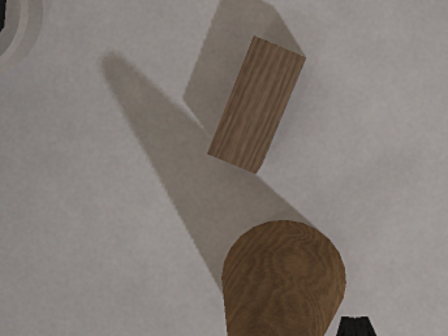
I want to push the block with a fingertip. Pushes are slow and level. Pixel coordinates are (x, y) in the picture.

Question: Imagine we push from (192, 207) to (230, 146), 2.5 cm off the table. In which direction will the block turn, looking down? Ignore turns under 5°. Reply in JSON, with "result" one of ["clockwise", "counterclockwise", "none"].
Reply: {"result": "none"}
